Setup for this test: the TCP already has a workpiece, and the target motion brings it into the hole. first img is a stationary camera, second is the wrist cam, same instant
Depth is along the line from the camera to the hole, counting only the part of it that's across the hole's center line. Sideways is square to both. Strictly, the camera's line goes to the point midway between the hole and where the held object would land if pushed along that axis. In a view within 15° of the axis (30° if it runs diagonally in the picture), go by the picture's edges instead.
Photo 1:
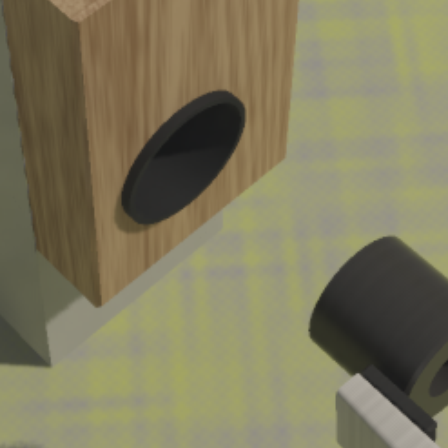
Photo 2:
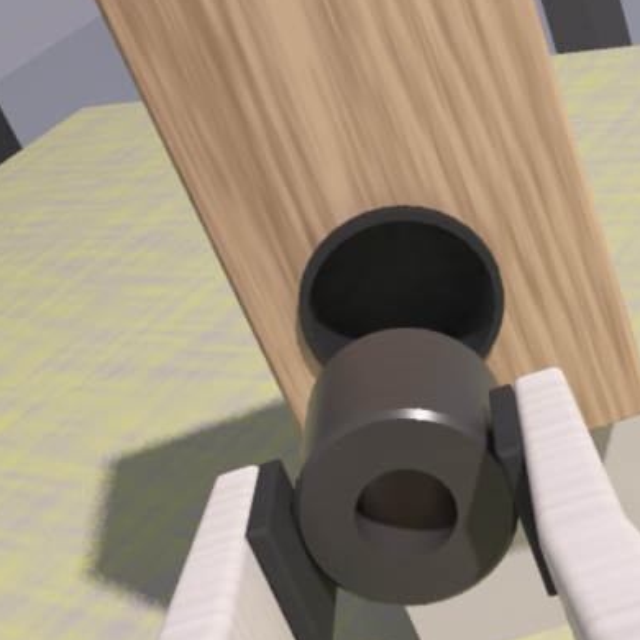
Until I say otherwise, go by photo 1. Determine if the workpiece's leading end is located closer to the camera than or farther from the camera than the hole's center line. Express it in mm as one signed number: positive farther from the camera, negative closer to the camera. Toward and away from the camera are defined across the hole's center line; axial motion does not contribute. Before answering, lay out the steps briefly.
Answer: Photo 1: leading end at (357, 290), hole at (188, 161)
Photo 2: leading end at (406, 421), hole at (402, 308)
Let g be the gap along the axis, d the offset away from photo 1's camera, and s the offset downward in photo 1
s ≈ -2.7 mm
In photo 1 it looks 34.1 mm out along the axis: 0.91 g + 0.4 d = 34.1
In photo 2 it looks -1.3 mm across the axis (right is positive): 0.6 d - 0.8 s = -1.3
Solving: g = 40.0 mm, d = -5.8 mm
So: -5.8
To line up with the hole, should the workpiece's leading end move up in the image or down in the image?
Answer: Down
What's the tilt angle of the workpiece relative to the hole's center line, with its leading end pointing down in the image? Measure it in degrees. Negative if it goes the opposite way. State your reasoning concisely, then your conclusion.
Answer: Leading end at (357, 290)
10 mm back along its center line: (401, 329)
If it were straight, that would be at (403, 331)
The difference has a component of 0.8 px up in the image
At about 6.33 px/mm, that's 0.8 / 6.33 = 0.1 mm
Its rear end leans asin(0.1 / 10) = 1° that way, so its leading end points down in the image
So: 1
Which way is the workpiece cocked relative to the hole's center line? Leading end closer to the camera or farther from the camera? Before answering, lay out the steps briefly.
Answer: Leading end at (357, 290)
10 mm back along its center line: (401, 329)
If it were straight, that would be at (403, 331)
The difference has a component of 1.8 px closer to the camera
At about 1.64 px/mm, that's 1.8 / 1.64 = 1.1 mm
Its rear end leans asin(1.1 / 10) = 6° that way, so its leading end points farther from the camera
So: Farther
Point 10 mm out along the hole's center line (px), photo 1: (228, 197)
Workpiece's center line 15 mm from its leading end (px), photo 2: (406, 487)
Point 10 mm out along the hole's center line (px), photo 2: (407, 342)
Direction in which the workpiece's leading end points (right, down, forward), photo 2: [0.00, -0.47, 0.88]
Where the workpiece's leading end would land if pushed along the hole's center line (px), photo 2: (386, 268)
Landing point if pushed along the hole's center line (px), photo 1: (189, 140)
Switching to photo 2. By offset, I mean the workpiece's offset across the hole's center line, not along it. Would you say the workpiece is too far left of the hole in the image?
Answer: Yes
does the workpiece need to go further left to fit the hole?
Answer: no
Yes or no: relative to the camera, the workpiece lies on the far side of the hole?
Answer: No
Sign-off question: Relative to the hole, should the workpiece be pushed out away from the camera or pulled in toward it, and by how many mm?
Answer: Out away from the camera, 6.2 mm
